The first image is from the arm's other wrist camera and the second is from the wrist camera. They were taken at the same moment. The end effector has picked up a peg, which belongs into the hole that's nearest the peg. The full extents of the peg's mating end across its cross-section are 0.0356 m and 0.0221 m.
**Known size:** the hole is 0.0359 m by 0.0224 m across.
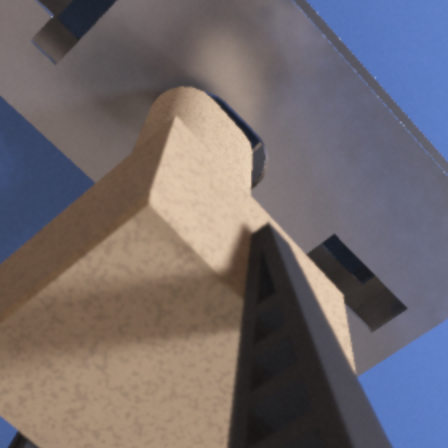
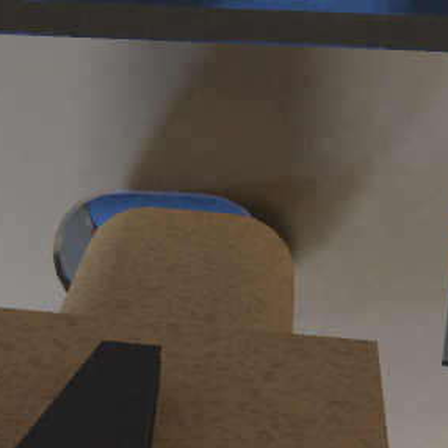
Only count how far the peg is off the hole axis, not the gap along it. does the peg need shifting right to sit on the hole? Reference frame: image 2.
no

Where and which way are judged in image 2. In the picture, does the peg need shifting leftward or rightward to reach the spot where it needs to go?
It needs shifting leftward.

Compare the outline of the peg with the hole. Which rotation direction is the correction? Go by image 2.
Counterclockwise
